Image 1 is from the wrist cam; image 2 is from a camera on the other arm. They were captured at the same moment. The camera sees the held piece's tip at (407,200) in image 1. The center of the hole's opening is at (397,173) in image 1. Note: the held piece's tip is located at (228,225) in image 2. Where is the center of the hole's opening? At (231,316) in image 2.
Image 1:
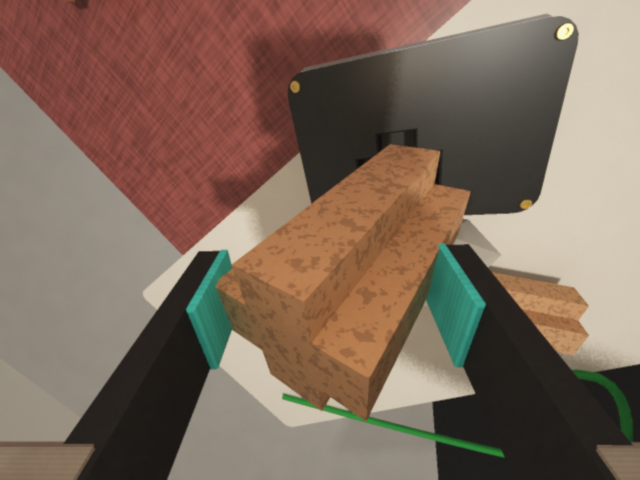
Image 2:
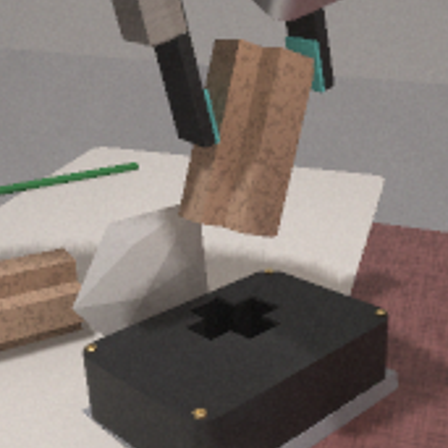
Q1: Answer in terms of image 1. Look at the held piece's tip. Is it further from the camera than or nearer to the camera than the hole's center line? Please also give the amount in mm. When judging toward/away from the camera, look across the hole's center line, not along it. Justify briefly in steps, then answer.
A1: Image 1: tip at (407,200), hole at (397,173)
Image 2: tip at (228,225), hole at (231,316)
Let g be the gap along the axis, d the offset away from image 1's camera, and s the offset to the right in image 1
s ≈ 4.4 mm
In image 1 it looks 9.9 mm out along the axis: 0.35 g + 0.94 d - 0.04 s = 9.9
In image 2 it looks 37.7 mm out along the axis: 0.89 g + 0.35 d - 0.28 s = 37.7
Solving: g = 46.3 mm, d = -6.5 mm
Final answer: Nearer, 6.5 mm
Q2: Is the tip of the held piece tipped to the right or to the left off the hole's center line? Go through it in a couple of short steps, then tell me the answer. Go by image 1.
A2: Tip at (407,200)
50 mm back along its center line: (337,283)
If it were straight, that would be at (407,293)
The difference has a component of 72.0 px to the left
At about 4.08 px/mm, that's 72.0 / 4.08 = 17.6 mm
Its tail end leans asin(17.6 / 50) = 21° that way, so its tip points to the right
Final answer: Right
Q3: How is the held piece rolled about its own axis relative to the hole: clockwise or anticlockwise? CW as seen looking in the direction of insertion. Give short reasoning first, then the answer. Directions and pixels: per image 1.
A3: Across its tip, its midline runs from (359,189) to (464,213)
Matched to the hole, that would run from (360,195) to (465,206)
So it's rolled about 8° clockwise
Final answer: Clockwise
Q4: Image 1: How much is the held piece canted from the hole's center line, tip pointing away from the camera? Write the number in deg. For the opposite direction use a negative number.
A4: -2
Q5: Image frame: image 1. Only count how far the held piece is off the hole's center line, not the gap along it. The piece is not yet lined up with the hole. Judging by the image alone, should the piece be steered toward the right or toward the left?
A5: Toward the left
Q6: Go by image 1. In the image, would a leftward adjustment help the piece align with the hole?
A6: Yes
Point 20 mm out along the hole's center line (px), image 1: (396,188)
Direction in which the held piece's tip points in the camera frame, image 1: [0.57, -0.53, 0.63]
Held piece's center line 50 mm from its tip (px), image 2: (254,106)
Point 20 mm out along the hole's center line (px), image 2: (230,275)
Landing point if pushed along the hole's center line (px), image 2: (233,323)
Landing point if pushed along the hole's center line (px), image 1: (406,161)
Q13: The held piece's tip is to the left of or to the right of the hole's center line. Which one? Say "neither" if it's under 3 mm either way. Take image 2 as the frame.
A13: neither
